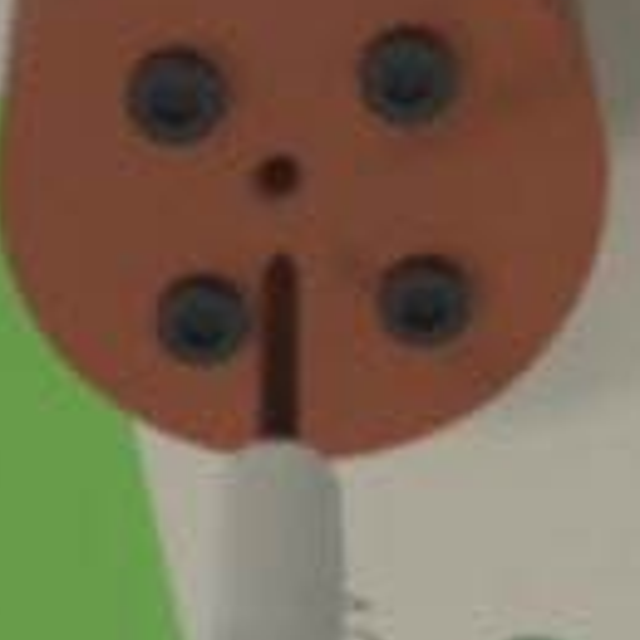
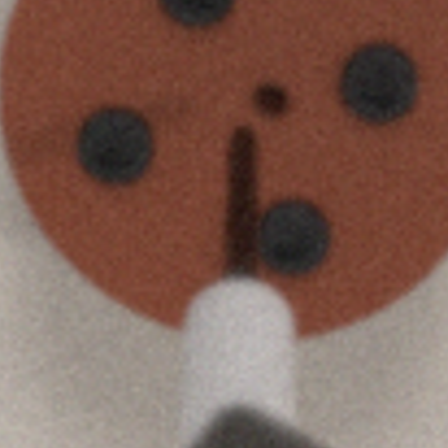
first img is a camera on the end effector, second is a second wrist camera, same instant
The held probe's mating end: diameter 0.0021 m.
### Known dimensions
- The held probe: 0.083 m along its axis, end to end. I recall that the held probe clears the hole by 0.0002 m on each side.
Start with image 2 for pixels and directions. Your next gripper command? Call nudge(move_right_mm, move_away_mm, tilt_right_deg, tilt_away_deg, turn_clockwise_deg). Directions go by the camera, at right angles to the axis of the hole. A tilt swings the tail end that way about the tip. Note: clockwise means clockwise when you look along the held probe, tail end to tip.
nudge(1.3, 0.5, -5, -1, 0)
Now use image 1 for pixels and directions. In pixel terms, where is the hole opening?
(280, 179)
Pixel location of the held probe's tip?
(281, 251)
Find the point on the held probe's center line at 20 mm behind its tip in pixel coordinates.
(278, 406)
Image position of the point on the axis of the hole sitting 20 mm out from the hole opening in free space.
(284, 354)
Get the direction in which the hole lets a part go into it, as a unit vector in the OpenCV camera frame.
[-0.02, -0.62, 0.78]
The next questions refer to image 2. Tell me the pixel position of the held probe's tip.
(243, 124)
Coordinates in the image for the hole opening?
(268, 105)
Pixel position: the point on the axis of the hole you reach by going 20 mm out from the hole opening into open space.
(242, 217)
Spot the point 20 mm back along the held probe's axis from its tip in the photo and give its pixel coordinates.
(240, 252)
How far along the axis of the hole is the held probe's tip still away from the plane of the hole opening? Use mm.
5.9 mm
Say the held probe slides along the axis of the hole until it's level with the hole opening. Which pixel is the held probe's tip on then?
(251, 94)
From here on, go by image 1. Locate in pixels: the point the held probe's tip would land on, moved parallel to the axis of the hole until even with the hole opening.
(280, 202)
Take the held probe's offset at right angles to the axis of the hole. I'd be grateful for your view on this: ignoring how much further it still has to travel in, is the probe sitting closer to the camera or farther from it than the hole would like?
farther
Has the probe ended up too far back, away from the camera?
Yes
